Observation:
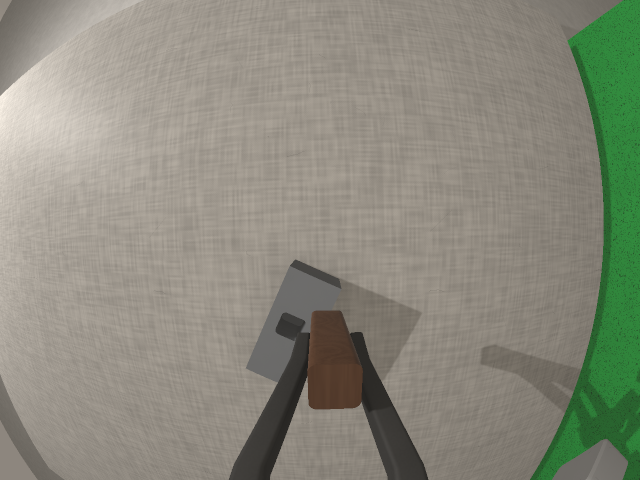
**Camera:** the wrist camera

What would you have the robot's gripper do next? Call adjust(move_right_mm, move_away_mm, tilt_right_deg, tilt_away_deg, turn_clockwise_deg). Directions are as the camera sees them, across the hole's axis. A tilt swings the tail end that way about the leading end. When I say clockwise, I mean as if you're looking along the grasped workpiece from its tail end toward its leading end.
adjust(-24.8, 23.9, -1, 4, 25)
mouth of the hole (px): (290, 327)
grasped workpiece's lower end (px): (327, 325)
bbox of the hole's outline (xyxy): [273, 311, 307, 342]
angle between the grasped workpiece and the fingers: 28°
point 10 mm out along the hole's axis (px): (288, 331)
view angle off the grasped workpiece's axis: 18°
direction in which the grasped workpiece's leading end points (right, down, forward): [-0.01, 0.01, 1.00]
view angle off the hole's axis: 23°
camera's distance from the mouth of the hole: 21.8 cm
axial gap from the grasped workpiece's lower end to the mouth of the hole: 43 mm
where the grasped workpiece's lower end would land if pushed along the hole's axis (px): (326, 305)
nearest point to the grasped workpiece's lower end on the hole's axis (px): (282, 351)
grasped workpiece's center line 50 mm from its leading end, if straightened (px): (327, 365)
